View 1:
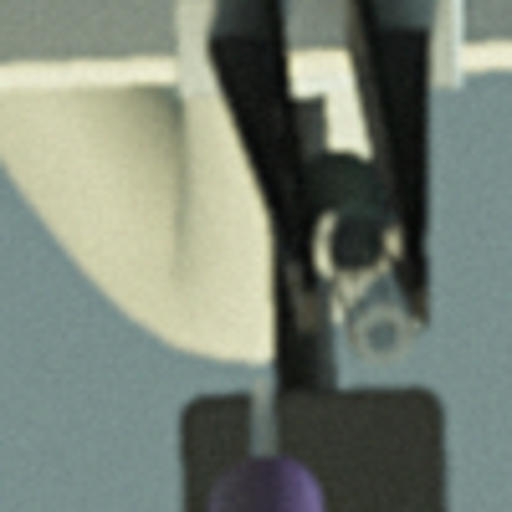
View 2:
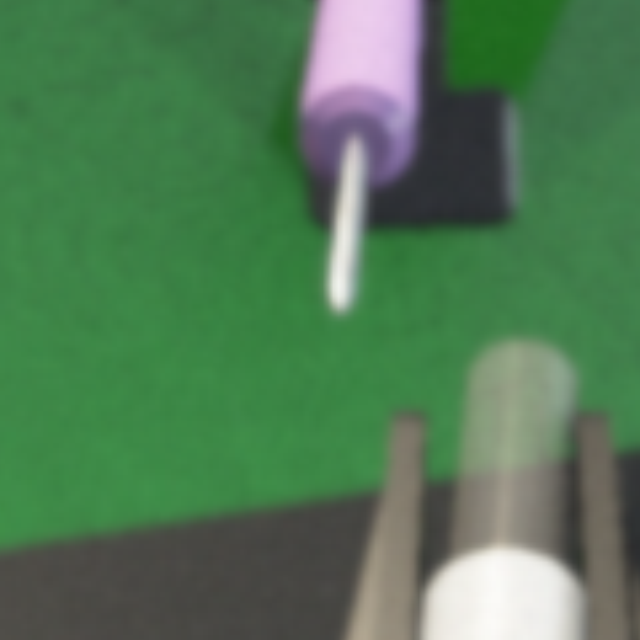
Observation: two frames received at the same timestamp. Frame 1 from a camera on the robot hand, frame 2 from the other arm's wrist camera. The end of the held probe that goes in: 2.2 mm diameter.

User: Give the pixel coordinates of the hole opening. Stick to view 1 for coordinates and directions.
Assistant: (383, 335)
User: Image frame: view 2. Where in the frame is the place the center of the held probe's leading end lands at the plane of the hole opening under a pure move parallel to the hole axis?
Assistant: (328, 363)
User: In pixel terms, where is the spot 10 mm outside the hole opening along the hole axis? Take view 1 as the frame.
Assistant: (394, 372)
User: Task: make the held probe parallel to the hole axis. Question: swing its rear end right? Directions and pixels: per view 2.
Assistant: Yes
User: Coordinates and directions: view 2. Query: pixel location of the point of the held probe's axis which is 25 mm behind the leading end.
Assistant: (350, 195)
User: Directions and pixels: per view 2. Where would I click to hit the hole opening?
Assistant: (523, 381)
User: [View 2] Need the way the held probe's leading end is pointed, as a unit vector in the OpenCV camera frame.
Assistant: [0.02, 0.43, -0.90]
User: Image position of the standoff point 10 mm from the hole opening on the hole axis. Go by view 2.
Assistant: (528, 311)
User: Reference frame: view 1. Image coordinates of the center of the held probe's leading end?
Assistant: (261, 379)
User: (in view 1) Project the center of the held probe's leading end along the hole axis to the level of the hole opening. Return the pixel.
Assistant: (256, 352)
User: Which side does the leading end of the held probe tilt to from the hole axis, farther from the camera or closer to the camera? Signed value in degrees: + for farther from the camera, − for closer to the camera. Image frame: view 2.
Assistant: -9
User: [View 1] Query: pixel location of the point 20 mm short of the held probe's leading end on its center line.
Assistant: (263, 437)
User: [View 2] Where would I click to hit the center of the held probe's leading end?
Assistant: (338, 312)
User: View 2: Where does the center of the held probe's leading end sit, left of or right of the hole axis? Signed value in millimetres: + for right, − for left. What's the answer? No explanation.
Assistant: -15.3
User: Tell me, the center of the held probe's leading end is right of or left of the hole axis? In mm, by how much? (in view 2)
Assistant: 15.3 mm left
